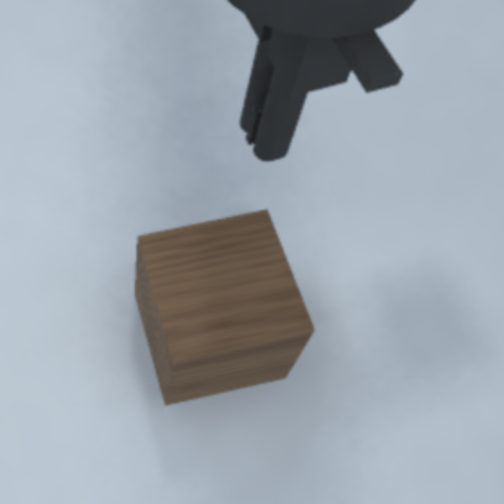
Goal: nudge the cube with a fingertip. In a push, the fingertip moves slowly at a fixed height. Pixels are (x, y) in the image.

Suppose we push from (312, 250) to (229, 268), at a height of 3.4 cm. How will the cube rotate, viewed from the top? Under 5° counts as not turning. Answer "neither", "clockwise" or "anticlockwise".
anticlockwise
